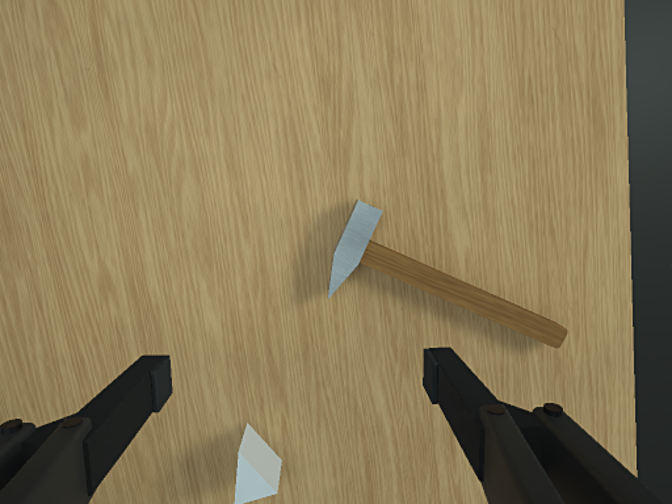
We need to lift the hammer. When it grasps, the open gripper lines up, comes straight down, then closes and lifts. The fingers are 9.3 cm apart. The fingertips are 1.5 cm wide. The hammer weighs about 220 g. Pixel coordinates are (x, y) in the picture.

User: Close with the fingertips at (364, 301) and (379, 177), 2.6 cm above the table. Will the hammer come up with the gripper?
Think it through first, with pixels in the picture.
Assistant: Way in: clear.
Between the pads: nothing. They close 0.6 cm short of it.
Answer: No.
